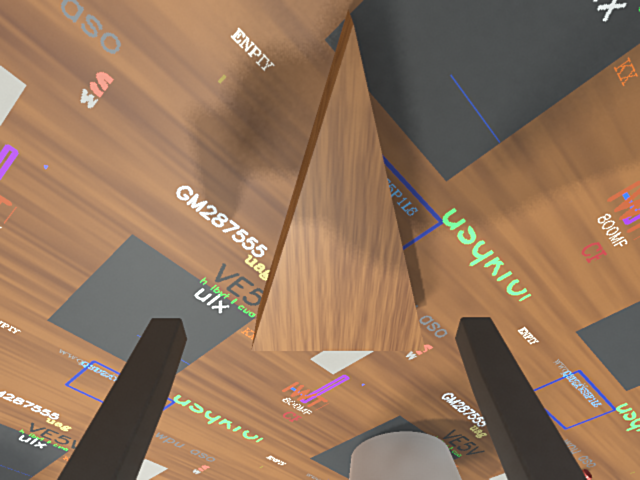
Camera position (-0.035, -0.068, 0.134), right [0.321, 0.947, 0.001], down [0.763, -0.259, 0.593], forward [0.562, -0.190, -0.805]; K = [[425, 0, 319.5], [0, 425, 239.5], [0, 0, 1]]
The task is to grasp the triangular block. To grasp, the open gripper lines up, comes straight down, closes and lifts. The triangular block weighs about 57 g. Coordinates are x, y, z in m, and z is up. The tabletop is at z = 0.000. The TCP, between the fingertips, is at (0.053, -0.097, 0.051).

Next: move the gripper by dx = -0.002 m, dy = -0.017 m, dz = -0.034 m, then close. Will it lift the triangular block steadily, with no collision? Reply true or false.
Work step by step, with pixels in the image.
Open fingertips: (164, 262) and (383, 262)
Their height above the table: 0.017 m
Way in: a finger hits the triangular block at (408, 283).
Answer: false

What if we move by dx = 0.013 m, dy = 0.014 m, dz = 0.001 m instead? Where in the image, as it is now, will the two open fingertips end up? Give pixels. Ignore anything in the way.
(248, 350) and (512, 349)
